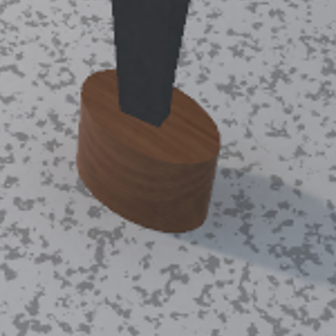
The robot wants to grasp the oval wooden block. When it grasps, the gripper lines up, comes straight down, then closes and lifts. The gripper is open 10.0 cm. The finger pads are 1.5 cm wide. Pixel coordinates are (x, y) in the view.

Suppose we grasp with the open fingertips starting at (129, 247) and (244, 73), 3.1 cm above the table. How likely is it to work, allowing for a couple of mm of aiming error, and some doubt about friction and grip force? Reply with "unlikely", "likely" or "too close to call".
likely
